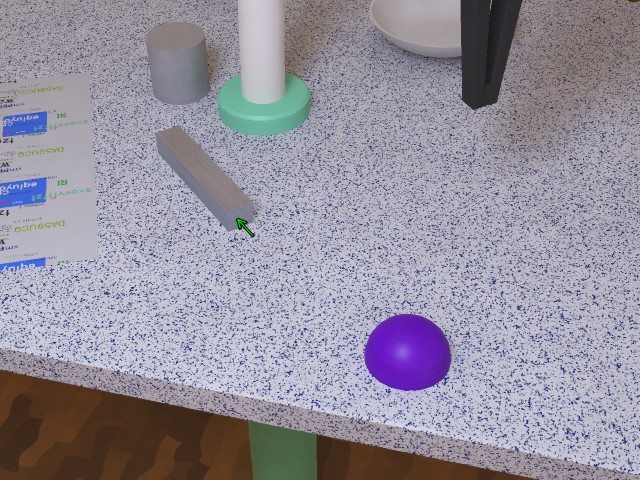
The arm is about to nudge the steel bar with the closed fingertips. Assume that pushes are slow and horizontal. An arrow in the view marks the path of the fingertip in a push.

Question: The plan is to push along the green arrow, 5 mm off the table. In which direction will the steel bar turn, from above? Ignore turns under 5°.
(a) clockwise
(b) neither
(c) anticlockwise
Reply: b

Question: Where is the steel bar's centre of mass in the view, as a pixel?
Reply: (202, 175)
